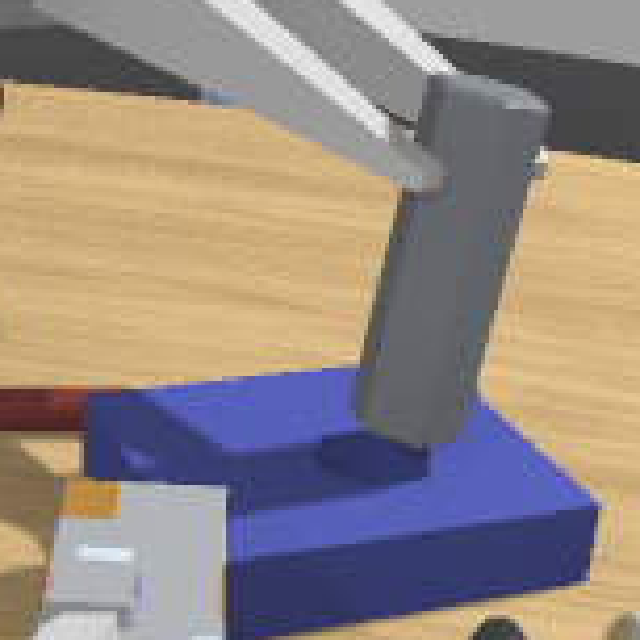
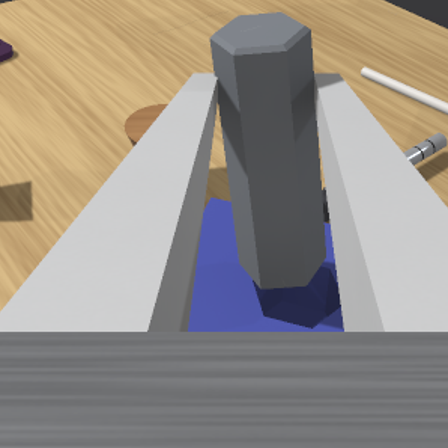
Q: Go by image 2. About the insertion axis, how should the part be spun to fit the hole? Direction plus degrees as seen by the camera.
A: CW 16°

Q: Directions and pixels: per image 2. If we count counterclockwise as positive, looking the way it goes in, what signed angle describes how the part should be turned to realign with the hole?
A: -16°

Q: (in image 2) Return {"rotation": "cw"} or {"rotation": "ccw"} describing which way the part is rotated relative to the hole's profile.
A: {"rotation": "ccw"}

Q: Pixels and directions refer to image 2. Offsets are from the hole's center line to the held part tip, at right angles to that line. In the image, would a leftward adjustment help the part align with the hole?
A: No

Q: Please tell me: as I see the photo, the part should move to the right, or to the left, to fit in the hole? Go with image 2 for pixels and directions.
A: To the right

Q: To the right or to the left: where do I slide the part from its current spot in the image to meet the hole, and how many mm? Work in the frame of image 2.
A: To the right, 5 mm

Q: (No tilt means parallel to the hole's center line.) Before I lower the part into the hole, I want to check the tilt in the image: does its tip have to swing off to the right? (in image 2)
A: No

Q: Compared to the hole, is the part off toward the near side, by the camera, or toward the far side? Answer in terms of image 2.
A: Toward the far side, 3 mm.

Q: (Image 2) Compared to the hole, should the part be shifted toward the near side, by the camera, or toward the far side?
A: Toward the near side, 3 mm.

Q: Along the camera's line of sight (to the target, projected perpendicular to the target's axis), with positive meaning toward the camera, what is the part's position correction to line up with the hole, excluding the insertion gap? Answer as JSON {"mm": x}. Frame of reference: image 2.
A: {"mm": 3}
